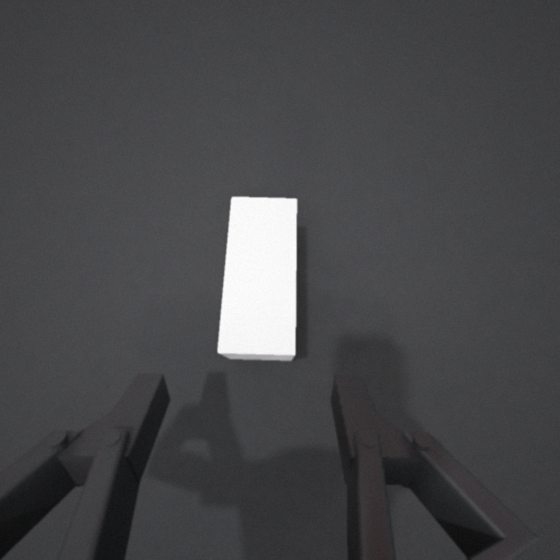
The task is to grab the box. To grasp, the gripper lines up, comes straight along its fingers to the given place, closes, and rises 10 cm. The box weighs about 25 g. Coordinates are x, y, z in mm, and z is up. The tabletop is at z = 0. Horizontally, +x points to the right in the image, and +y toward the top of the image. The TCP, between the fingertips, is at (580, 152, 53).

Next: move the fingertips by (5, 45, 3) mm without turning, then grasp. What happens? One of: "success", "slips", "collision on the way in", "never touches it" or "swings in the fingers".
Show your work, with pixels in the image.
Open fingertips: (190, 270) and (339, 271)
Their height above the table: 56 mm
Way in: clear.
Between the pads: nothing. They close 18 mm to the side of it.
Answer: never touches it
